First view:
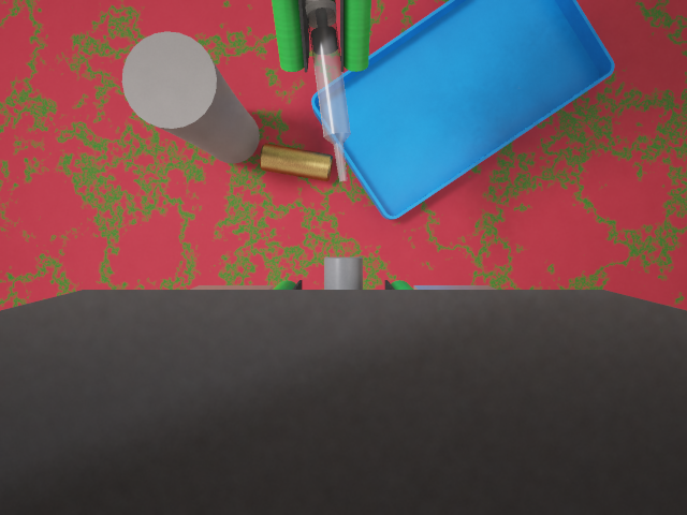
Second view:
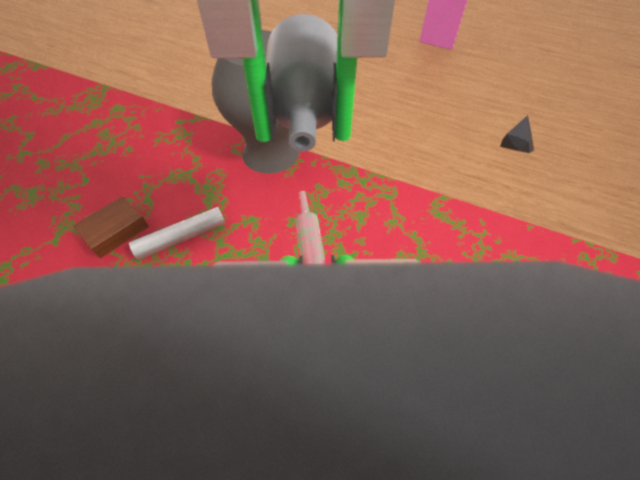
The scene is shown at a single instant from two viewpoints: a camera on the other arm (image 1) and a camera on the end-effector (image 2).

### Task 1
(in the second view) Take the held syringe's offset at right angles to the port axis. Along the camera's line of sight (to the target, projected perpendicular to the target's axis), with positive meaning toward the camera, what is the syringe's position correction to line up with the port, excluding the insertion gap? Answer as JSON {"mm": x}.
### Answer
{"mm": 5.8}
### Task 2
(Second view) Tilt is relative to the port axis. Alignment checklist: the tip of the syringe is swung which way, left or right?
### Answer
left
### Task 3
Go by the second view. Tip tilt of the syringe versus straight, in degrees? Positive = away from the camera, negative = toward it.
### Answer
+6.4°
